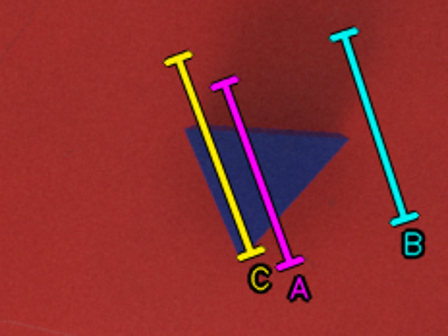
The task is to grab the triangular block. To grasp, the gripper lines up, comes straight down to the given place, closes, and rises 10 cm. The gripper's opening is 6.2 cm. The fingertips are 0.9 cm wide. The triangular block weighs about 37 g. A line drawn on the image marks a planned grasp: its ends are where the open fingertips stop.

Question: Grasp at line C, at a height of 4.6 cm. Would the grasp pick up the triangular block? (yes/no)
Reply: no
